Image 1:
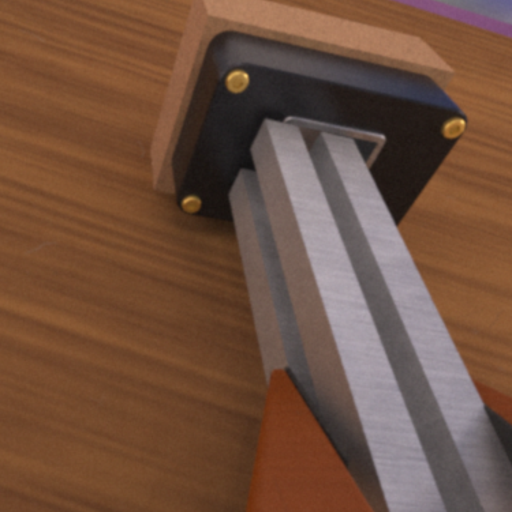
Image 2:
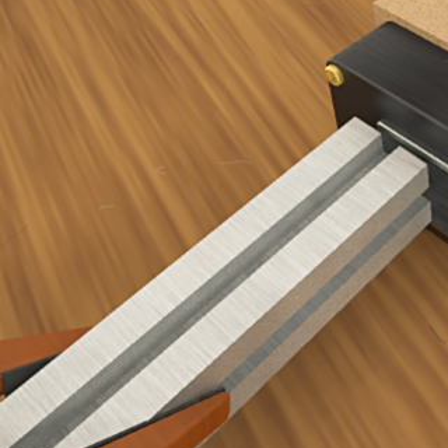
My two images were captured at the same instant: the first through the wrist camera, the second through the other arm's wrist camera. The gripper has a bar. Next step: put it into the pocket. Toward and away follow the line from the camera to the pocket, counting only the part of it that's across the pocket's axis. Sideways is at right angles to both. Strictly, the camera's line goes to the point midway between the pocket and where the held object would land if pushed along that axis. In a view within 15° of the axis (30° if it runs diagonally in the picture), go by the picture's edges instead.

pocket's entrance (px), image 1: (313, 173)
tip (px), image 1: (288, 167)
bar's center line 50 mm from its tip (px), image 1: (324, 276)
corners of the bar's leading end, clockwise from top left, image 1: (264, 118), (352, 138), (308, 210), (228, 194)
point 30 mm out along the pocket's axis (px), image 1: (339, 229)
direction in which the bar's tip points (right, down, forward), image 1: [0.00, -0.74, 0.67]
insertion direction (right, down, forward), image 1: [-0.01, -0.70, 0.71]
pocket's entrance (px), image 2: (419, 185)
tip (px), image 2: (394, 170)
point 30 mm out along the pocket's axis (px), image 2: (352, 244)
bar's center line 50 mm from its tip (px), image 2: (276, 275)
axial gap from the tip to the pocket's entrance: 1 mm
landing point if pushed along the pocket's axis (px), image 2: (396, 168)
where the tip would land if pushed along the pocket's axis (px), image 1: (287, 166)
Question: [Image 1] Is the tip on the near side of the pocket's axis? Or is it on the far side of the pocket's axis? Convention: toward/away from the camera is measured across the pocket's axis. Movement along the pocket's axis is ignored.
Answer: near side
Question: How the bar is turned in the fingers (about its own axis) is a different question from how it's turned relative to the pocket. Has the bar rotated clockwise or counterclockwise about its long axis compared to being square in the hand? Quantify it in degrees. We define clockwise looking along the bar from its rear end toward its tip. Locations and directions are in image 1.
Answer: clockwise, 14°
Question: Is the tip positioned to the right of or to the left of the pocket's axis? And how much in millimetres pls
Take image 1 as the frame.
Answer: left, 7 mm
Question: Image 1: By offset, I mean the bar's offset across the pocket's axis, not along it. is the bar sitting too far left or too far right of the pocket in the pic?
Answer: too far left
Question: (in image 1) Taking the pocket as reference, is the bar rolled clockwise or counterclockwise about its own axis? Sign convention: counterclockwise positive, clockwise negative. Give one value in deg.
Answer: -1
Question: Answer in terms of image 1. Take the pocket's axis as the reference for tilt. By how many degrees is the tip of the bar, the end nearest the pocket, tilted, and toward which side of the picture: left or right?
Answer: 2° to the right
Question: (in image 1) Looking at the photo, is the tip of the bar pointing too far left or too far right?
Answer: It's pointing too far right.
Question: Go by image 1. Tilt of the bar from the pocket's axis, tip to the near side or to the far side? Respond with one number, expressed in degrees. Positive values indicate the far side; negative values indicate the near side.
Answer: -2
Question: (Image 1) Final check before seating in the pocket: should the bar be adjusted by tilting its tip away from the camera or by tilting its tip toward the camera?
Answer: It should be adjusted by tilting its tip 2° away from the camera.
